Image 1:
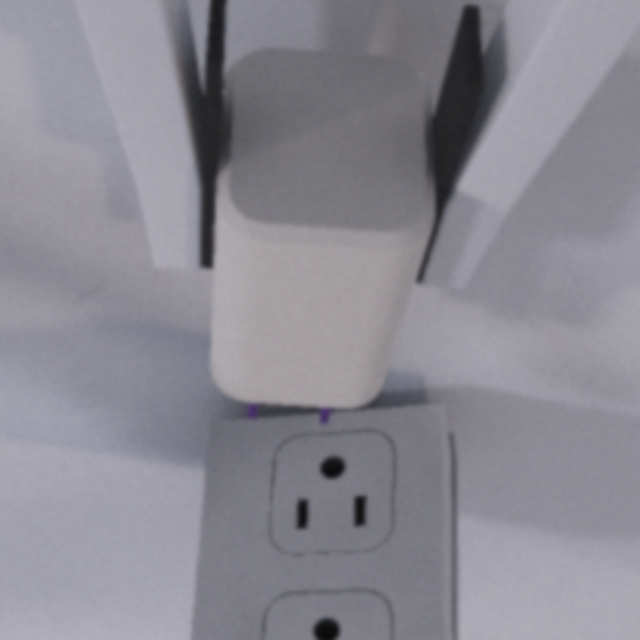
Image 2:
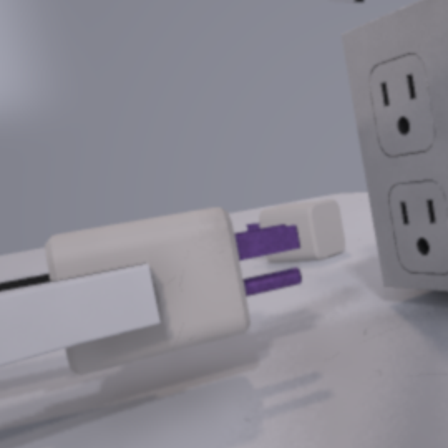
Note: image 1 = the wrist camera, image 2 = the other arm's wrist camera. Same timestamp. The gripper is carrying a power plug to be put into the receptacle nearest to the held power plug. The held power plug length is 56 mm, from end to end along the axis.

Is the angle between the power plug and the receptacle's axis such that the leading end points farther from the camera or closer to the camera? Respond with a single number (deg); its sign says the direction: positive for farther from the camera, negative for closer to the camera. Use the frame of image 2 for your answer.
-16.9
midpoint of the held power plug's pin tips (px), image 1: (289, 382)
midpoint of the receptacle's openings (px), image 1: (331, 491)
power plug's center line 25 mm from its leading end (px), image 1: (303, 292)
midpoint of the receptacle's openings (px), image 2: (420, 228)
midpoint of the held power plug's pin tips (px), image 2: (296, 254)
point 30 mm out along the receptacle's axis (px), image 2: (343, 248)
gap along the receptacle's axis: 45.4 mm
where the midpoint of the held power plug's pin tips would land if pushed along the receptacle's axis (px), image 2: (419, 222)
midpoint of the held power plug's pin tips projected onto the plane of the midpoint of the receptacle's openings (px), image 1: (331, 499)
